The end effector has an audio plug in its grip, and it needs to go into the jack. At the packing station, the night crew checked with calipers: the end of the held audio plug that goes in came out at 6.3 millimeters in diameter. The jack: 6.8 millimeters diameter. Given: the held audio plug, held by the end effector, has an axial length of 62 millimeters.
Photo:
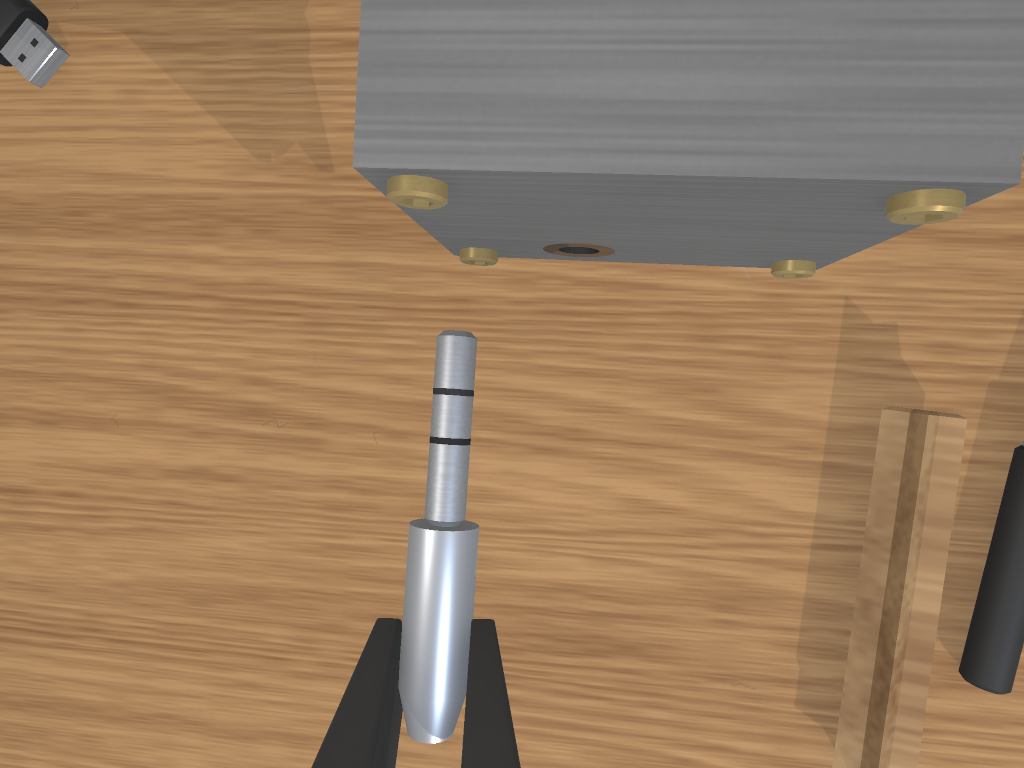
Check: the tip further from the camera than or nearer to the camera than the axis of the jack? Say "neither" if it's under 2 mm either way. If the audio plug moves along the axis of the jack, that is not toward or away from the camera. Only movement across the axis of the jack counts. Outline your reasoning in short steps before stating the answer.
Tip at (457, 332), jack at (578, 250)
Gap along the axis ≈ 14.9 mm
Pushed straight in, it lands at (462, 236)
Its miss has a component of 6.7 px nearer to the camera
Scale that way ≈ 1.19 px/mm
Offset = 6.7 / 1.19 = 5.6 mm
Answer: Nearer
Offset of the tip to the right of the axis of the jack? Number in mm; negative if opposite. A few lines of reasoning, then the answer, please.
Tip at (457, 332), jack at (578, 250)
Gap along the axis ≈ 14.9 mm
Pushed straight in, it lands at (462, 236)
Its miss has a component of 116.4 px to the left
Scale that way ≈ 6.22 px/mm
Offset = 116.4 / 6.22 = 18.7 mm
Answer: -18.7
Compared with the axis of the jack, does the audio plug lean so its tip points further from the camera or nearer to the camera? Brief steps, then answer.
If it were straight, the audio plug would be seen about 87° from end-on
It's seen about 83° from end-on
Its rear end leans 87 - 83 = 4° nearer to the camera, so its tip points further from the camera
Answer: Further
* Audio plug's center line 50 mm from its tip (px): (435, 654)
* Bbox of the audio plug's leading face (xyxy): [443, 330, 471, 334]
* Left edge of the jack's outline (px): (558, 249)
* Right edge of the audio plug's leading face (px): (471, 333)
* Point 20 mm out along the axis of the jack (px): (571, 371)
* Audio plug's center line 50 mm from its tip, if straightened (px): (440, 645)
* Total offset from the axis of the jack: 19.6 mm
